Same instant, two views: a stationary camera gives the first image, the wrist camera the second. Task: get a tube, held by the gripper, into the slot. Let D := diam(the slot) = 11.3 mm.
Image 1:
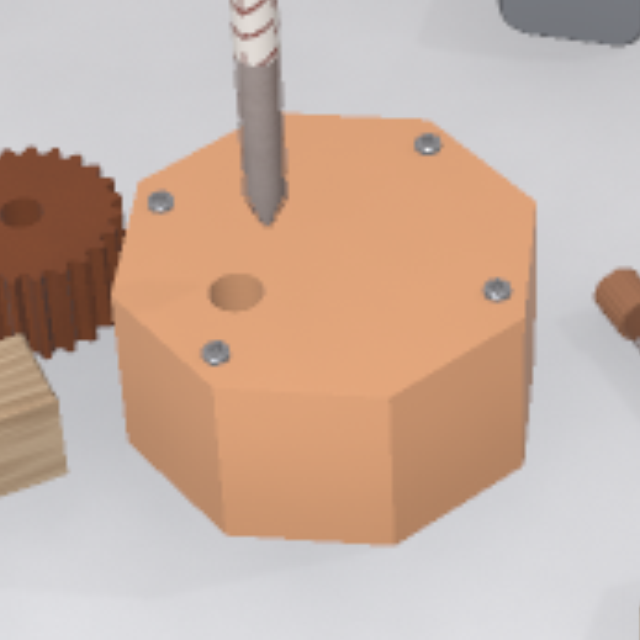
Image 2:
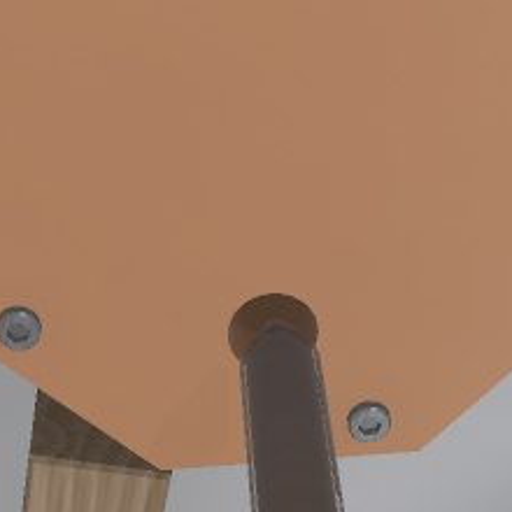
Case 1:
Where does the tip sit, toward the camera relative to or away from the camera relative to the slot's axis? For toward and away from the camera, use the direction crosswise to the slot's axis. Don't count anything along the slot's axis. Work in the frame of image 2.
toward
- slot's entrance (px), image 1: (236, 292)
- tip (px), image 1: (267, 224)
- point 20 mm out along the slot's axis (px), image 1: (230, 218)
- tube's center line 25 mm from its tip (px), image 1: (261, 129)
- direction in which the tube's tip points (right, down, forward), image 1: [0.05, 0.75, 0.66]
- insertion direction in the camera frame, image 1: [0.06, 0.75, 0.66]
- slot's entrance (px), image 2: (272, 333)
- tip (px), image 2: (275, 327)
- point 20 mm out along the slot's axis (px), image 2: (282, 426)
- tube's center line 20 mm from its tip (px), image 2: (287, 429)
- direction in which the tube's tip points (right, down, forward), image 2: [-0.01, -0.67, 0.74]
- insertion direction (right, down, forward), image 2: [0.00, -0.67, 0.74]
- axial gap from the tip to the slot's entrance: 0.0131 m
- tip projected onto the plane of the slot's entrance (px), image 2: (269, 270)
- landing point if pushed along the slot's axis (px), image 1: (270, 272)
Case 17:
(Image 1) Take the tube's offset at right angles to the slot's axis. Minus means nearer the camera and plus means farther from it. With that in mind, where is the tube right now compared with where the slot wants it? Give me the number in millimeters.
+5.0 mm
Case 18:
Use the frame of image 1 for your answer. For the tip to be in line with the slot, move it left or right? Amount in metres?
0.0072 m left
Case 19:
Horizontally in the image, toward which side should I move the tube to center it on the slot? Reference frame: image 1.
The left.
